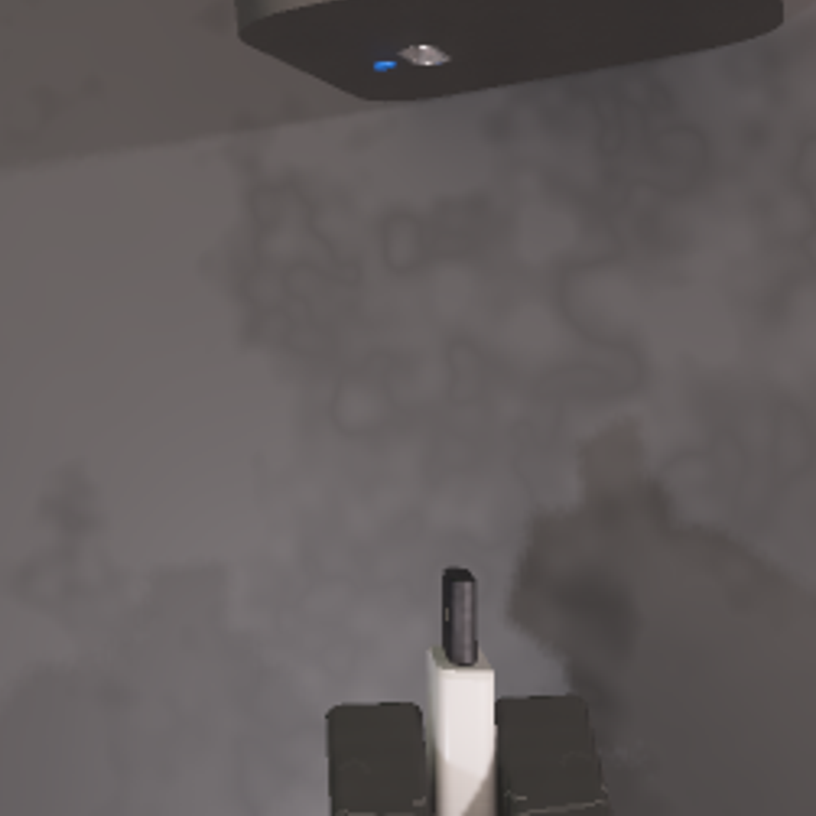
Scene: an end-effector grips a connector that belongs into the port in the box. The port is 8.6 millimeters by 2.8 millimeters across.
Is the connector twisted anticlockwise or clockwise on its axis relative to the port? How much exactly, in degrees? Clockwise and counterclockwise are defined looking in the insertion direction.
clockwise, 18°
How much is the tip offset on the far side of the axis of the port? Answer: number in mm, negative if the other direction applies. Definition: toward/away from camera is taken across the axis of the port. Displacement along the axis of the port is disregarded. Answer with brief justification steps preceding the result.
Tip at [459, 573], port at [424, 55]
Gap along the axis ≈ 47.9 mm
Pushed straight in, it lands at [388, 54]
Its miss has a component of 5.9 px nearer to the camera
Scale that way ≈ 2.15 px/mm
Offset = 5.9 / 2.15 = 2.7 mm
Final answer: -2.7
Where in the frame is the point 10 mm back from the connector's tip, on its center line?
[459, 694]
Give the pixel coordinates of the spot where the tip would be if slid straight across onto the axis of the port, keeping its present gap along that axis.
[497, 564]
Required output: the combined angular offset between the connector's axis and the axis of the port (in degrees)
8°
